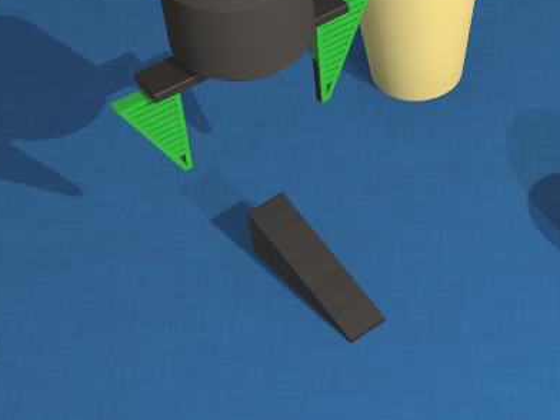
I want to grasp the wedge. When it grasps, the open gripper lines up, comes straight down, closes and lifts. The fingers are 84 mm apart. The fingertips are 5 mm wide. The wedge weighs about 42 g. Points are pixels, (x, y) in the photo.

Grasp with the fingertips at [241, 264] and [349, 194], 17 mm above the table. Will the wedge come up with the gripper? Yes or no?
Yes
